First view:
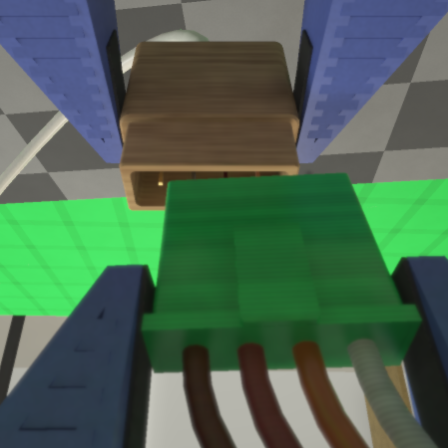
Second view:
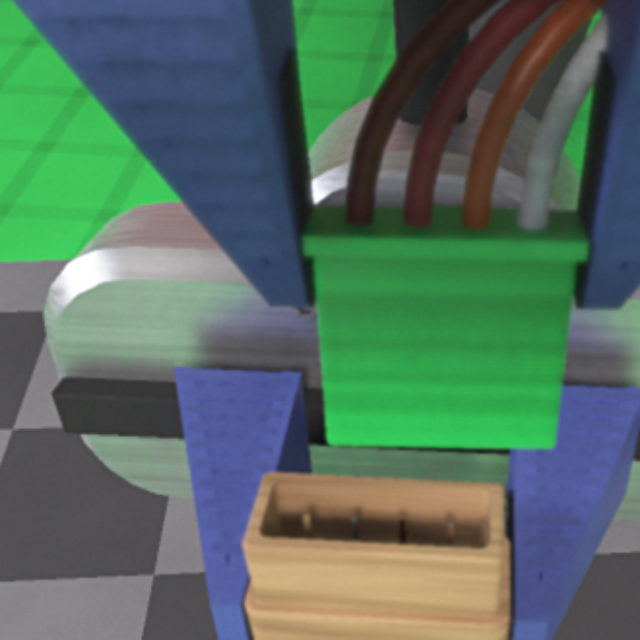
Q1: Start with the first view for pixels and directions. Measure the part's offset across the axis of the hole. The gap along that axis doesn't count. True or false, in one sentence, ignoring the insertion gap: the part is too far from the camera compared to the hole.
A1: False, it is not too far from the camera.
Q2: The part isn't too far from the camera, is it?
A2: No, it isn't.
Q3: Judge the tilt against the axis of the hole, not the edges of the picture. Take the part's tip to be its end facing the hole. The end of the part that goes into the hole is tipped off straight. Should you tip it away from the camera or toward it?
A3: toward
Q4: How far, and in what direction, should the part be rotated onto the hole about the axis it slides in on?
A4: 3 degrees clockwise
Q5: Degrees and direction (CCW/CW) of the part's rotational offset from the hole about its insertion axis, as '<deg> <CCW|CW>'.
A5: 3 CCW
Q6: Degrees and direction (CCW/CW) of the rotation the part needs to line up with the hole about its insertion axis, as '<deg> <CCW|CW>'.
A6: 3 CW
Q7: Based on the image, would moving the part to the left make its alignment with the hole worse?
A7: No
